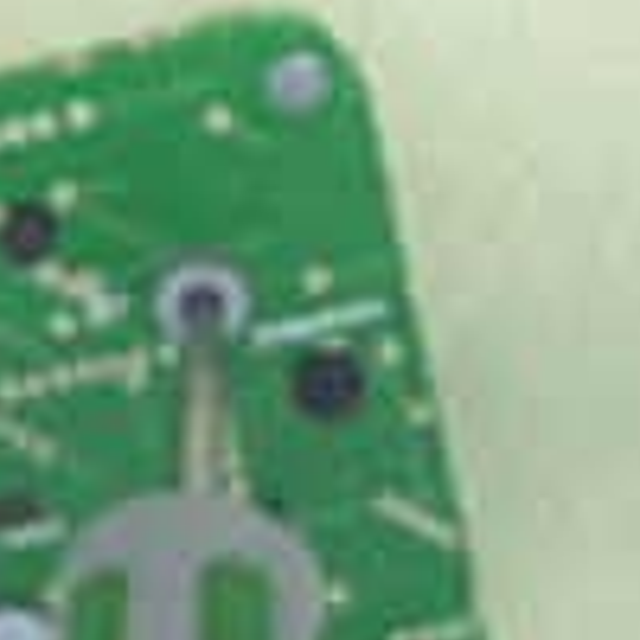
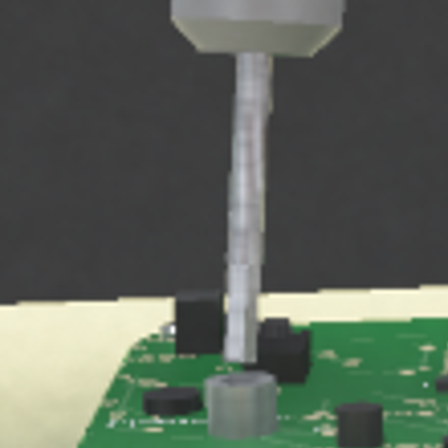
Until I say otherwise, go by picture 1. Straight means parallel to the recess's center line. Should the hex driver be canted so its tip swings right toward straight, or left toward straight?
Left
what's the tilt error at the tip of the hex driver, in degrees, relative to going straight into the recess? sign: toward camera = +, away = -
+12°
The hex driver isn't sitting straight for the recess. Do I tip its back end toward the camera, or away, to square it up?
Toward
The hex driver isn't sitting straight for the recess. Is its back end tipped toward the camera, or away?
Away
